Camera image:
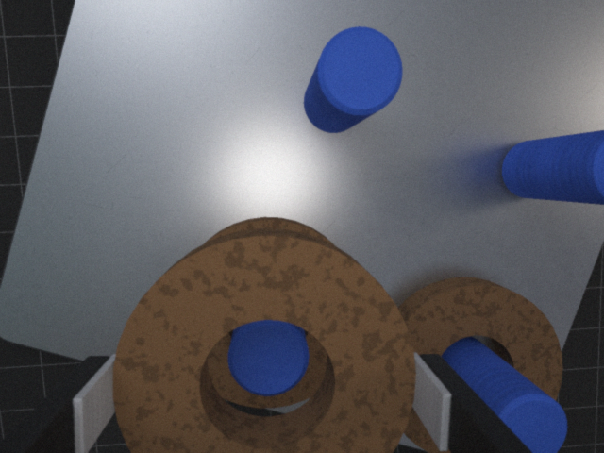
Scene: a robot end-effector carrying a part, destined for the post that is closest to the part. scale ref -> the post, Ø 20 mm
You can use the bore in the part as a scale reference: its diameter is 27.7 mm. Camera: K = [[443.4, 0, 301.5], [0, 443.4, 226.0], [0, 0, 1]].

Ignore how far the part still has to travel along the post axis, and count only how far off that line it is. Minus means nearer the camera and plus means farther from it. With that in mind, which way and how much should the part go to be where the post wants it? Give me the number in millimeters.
+2.1 mm
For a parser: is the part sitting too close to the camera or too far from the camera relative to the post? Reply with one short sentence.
It is too close to the camera.
